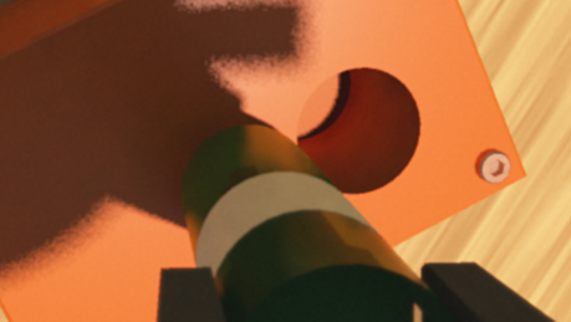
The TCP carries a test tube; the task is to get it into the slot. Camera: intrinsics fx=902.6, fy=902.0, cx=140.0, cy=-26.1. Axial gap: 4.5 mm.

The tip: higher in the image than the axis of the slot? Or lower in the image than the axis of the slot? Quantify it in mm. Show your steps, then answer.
Tip at x=247, y=190, slot at x=359, y=131
Gap along the axis ≈ 4.5 mm
Pushed straight in, it lands at x=239, y=180
Its miss has a component of 41.9 px down in the image
Scale that way ≈ 6.04 px/mm
Offset = 41.9 / 6.04 = 6.9 mm
=> lower, 6.9 mm
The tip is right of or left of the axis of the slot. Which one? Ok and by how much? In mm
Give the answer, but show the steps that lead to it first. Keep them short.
Tip at x=247, y=190, slot at x=359, y=131
Gap along the axis ≈ 4.5 mm
Pushed straight in, it lands at x=239, y=180
Its miss has a component of 118.8 px left
Scale that way ≈ 6.0 px/mm
Offset = 118.8 / 6.0 = 19.8 mm
=> left, 19.8 mm
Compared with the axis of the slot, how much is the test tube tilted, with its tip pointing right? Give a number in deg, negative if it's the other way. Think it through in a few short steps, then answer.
Tip at x=247, y=190
30 mm back along its center line: x=280, y=253
If it were straight, that would be at x=317, y=279
The difference has a component of 36.6 px left
At about 7.95 px/mm, that's 36.6 / 7.95 = 4.6 mm
Its rear end leans asin(4.6 / 30) = 9° that way, so its tip points right
=> +9
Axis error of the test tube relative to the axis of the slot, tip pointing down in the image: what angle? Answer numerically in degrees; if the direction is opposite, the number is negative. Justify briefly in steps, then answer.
Tip at x=247, y=190
30 mm back along its center line: x=280, y=253
If it were straight, that would be at x=317, y=279
The difference has a component of 27.2 px up in the image
At about 7.87 px/mm, that's 27.2 / 7.87 = 3.5 mm
Its rear end leans asin(3.5 / 30) = 7° that way, so its tip points down in the image
=> +7
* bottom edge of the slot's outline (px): x=357, y=194
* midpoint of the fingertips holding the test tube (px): x=315, y=311
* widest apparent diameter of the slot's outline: 131 px
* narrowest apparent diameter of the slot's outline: 119 px
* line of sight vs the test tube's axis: 16°
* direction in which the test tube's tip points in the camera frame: [-0.01, -0.01, 1.00]
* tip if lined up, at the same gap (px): x=371, y=140
